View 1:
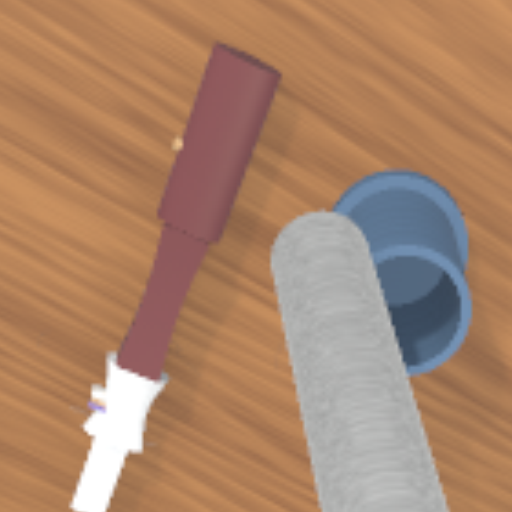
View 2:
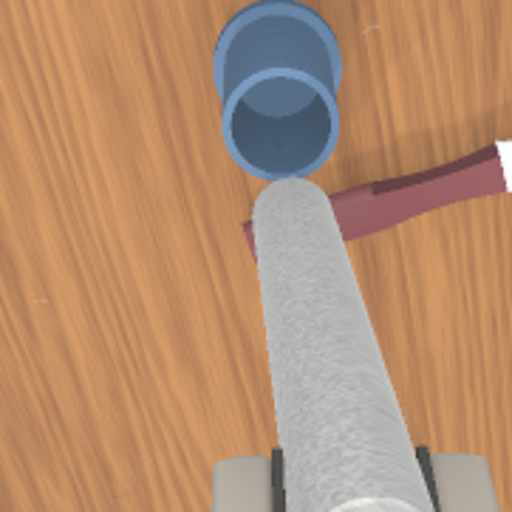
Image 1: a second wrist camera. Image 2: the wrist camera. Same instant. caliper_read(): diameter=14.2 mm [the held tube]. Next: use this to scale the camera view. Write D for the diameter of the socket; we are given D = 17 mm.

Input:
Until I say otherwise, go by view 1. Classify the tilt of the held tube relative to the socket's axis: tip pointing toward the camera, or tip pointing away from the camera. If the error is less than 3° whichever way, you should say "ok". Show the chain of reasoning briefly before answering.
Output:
If it were straight, the held tube would be seen about 20° from end-on
It's seen about 29° from end-on
Its tail end leans 29 - 20 = 9° away from the camera, so its tip points toward the camera
So: Toward

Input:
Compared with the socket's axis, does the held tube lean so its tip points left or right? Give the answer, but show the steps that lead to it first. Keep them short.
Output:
Tip at [320, 259]
50 mm back along its center line: [374, 472]
If it were straight, that would be at [323, 416]
The difference has a component of 44.8 px right
At about 8.56 px/mm, that's 44.8 / 8.56 = 5.2 mm
Its tail end leans asin(5.2 / 50) = 6° that way, so its tip points left
So: Left

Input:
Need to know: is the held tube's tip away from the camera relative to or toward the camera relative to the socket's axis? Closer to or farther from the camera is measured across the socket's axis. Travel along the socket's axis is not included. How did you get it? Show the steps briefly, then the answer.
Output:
View 1: tip at [320, 259], socket at [405, 312]
View 2: tip at [292, 217], socket at [281, 126]
Let g be the gap along the axis, d the offset away from view 1's camera, and s the offset to the right in view 1
s ≈ -11.7 mm
In view 1 it looks -9.2 mm out along the axis: 0.37 g + 0.92 d + 0.07 s = -9.2
In view 2 it looks 15.3 mm out along the axis: 0.39 g - 0.65 d - 0.66 s = 15.3
Solving: g = 2.5 mm, d = -10.1 mm
So: Toward

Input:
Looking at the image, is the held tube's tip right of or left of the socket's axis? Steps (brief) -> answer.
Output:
Tip at [320, 259], socket at [405, 312]
Gap along the axis ≈ 2.8 mm
Pushed straight in, it lands at [319, 252]
Its miss has a component of 79.5 px left
Scale that way ≈ 6.77 px/mm
Offset = 79.5 / 6.77 = 11.7 mm
So: Left

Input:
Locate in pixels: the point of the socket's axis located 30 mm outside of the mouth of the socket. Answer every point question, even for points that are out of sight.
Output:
[417, 401]

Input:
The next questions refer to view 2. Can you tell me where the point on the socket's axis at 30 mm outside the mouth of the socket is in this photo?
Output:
[286, 208]

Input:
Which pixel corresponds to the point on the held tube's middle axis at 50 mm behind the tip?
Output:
[315, 319]

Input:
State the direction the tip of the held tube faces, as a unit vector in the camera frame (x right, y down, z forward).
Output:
[-0.07, -0.50, 0.86]

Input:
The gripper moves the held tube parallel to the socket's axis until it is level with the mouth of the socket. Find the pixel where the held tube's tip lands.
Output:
[291, 210]

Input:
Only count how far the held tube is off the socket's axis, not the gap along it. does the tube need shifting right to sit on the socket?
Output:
no

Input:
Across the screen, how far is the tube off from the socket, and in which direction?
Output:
0.9 mm to the right
